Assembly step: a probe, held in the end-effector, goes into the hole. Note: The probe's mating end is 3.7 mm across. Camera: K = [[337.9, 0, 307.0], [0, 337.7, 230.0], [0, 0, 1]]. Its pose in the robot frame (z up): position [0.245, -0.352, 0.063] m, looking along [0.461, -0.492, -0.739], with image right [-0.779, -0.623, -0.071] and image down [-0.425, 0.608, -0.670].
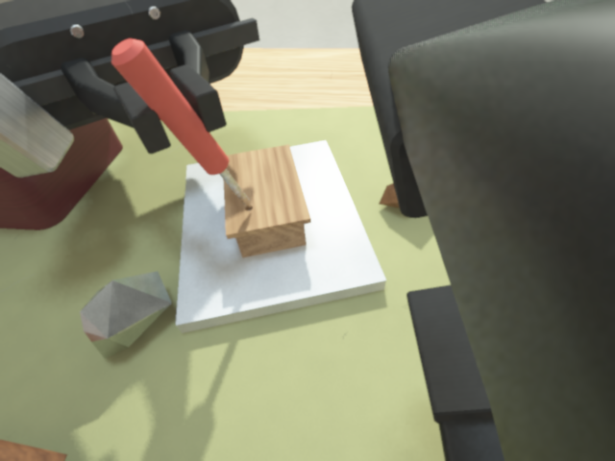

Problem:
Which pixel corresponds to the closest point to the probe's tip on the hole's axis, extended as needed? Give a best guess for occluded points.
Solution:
[248, 205]
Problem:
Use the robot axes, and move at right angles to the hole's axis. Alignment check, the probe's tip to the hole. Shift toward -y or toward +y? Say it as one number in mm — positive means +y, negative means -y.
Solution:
-0.1
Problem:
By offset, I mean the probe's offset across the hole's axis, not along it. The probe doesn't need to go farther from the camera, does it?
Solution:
Yes, it does.
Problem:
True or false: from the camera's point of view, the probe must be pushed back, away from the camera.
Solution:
True
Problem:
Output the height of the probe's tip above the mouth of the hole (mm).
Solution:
2.0
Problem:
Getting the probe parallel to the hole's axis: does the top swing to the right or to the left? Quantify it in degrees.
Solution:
16° right
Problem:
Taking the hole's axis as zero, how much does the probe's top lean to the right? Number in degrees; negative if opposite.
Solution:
-16
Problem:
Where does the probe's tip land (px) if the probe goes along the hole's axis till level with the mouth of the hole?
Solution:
[251, 209]
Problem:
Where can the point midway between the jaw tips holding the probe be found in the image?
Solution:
[183, 122]
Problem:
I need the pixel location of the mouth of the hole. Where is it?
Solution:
[248, 208]
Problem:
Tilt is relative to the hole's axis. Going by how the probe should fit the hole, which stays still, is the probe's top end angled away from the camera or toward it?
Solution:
The top end is angled 6 degrees toward the camera.
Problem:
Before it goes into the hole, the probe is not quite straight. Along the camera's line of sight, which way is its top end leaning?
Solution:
Toward the camera
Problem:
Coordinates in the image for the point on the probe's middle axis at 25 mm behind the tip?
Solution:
[226, 176]
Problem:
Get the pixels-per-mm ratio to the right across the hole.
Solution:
2.0
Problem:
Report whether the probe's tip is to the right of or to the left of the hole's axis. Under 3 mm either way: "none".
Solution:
none
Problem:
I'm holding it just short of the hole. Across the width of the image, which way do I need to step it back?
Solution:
To the left.
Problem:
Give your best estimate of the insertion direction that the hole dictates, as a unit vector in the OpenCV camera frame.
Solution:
[0.07, 0.67, 0.74]
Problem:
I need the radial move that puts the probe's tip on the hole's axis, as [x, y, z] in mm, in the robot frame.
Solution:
[2.2, -0.1, 0.0]
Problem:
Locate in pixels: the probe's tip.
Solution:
[250, 207]
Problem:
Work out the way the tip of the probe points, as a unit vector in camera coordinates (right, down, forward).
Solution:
[0.30, 0.49, 0.82]
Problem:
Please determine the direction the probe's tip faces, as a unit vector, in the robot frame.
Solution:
[-0.07, -0.29, -0.95]
